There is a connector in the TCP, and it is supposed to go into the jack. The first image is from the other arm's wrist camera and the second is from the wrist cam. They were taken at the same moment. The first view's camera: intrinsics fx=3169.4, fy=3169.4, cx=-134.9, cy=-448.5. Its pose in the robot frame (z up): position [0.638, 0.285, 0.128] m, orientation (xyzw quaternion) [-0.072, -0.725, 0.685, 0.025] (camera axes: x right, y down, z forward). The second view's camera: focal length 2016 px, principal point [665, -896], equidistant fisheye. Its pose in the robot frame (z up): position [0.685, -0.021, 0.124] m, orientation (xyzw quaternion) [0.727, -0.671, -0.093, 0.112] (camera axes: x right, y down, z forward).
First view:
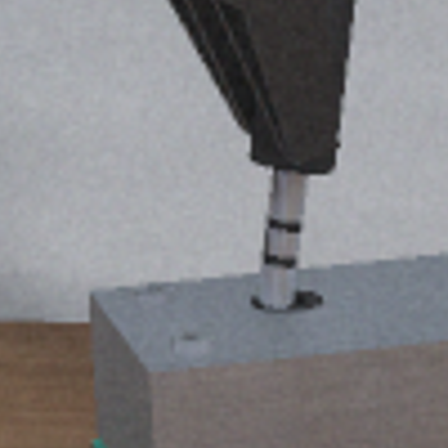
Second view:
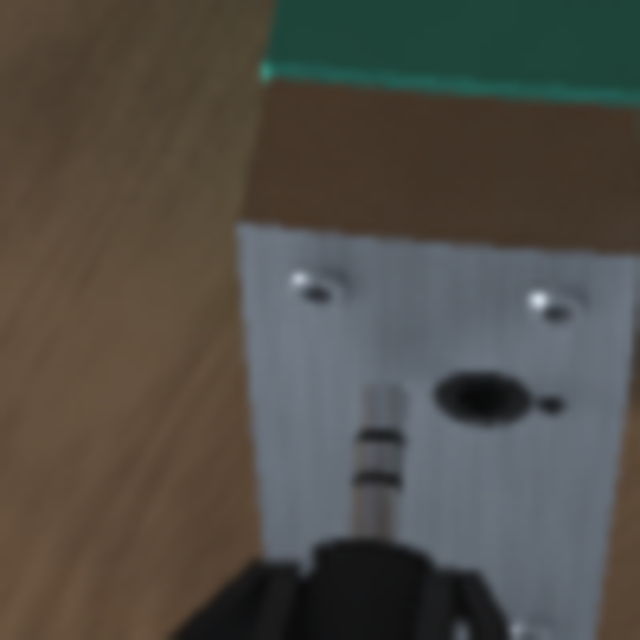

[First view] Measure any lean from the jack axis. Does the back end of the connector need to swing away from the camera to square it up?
No
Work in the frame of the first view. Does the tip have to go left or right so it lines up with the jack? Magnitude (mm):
right, 1 mm
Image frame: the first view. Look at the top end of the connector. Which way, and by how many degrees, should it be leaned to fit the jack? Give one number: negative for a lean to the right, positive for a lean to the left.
+10°
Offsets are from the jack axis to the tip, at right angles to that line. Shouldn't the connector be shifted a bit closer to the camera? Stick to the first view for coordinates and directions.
No
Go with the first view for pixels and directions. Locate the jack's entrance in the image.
[286, 301]
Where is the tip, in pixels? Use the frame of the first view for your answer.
[274, 305]
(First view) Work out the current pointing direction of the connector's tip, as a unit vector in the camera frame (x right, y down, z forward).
[-0.12, 0.99, 0.02]
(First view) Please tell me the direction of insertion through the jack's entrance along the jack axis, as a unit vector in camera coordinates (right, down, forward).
[0.06, 1.00, 0.06]
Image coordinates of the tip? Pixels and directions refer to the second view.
[386, 387]
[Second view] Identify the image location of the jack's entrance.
[483, 399]
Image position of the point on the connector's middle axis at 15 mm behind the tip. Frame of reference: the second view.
[371, 572]
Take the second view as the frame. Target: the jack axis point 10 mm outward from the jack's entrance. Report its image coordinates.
[476, 506]
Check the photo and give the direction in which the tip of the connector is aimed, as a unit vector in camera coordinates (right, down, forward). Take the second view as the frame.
[-0.01, -0.46, 0.89]
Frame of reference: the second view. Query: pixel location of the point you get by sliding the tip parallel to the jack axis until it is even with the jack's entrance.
[388, 367]
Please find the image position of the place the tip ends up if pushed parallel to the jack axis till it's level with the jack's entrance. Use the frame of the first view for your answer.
[275, 324]
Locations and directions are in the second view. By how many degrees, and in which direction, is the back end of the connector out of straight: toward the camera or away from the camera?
11°, away from the camera
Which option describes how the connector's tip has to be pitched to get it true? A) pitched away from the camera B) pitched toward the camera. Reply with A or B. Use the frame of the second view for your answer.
A
